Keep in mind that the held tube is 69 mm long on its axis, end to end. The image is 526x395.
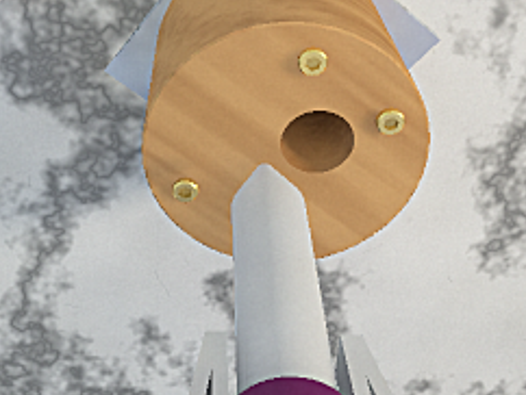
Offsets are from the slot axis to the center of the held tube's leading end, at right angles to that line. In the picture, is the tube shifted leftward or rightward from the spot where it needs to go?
It's shifted leftward.
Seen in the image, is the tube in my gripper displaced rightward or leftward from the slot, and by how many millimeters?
Leftward, 11.5 mm
